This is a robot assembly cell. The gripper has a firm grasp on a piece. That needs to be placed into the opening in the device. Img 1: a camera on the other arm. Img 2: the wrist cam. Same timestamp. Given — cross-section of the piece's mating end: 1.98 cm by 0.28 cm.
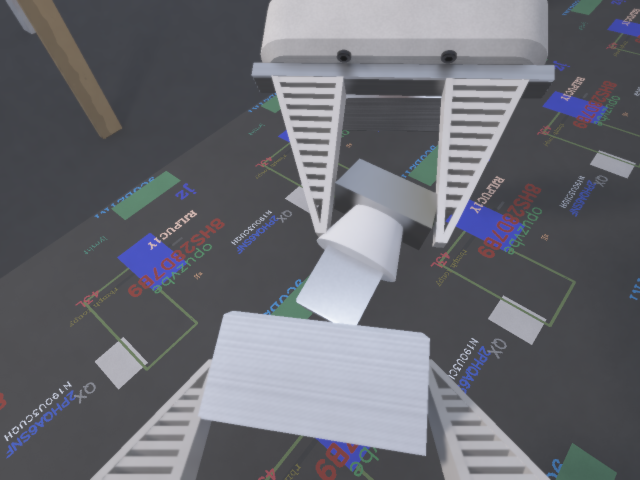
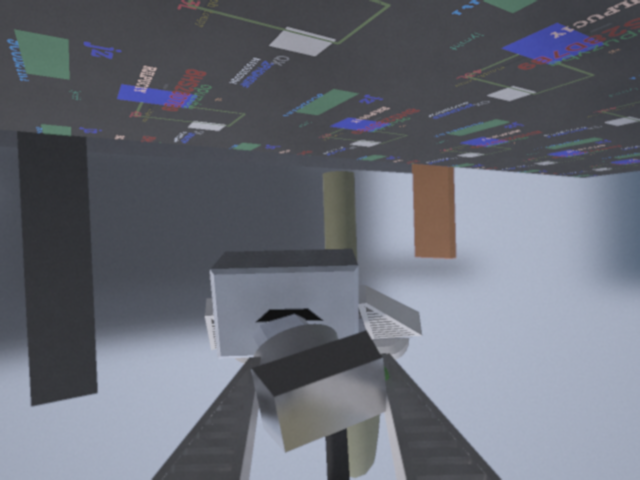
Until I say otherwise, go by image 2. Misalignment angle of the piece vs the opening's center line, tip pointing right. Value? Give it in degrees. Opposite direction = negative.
-21
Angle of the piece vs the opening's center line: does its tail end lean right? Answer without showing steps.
yes
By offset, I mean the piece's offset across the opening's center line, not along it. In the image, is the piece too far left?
Yes
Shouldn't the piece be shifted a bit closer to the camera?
Yes
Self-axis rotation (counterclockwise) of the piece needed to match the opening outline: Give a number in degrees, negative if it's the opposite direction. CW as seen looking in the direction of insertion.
-7
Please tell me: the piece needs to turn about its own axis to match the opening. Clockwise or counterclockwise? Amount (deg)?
7° clockwise
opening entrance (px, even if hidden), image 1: (333, 336)
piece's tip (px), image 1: (323, 317)
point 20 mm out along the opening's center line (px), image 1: (341, 274)
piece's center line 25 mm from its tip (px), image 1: (360, 250)
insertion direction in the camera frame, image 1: [-0.15, 0.90, -0.42]
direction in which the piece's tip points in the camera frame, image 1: [-0.49, 0.81, -0.32]
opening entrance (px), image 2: (289, 315)
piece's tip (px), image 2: (277, 322)
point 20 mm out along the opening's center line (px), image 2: (285, 339)
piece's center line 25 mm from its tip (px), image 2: (300, 355)
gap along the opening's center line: 5 mm
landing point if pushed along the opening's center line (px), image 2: (279, 317)
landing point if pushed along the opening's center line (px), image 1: (320, 334)
